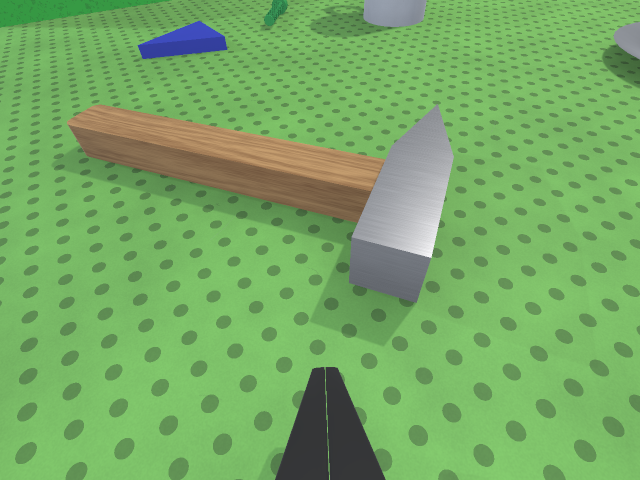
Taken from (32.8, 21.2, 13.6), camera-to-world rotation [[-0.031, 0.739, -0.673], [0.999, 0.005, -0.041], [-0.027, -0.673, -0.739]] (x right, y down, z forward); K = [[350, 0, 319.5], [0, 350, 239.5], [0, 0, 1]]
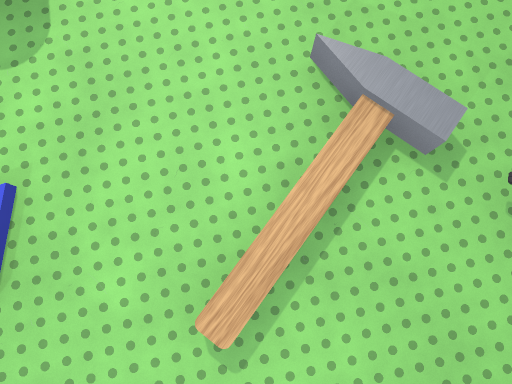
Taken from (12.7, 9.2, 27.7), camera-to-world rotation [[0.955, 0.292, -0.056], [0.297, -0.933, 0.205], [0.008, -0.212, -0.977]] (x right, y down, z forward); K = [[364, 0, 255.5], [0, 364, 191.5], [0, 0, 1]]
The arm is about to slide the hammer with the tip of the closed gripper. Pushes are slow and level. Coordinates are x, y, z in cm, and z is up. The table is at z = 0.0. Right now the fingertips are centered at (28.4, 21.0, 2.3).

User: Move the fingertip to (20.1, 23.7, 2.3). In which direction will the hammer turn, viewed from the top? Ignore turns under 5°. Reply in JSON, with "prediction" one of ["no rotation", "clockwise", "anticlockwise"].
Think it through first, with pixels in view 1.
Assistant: The push goes from (325, 374) to (385, 203).
In view 1, it goes mostly up.
The center of mass is at (386, 194). Projected to the push's height, it's at (388, 182).
The push's line passes through the center of mass.
Pushing up, through the center of mass, slides it with almost no turn.
Answer: {"prediction": "no rotation"}
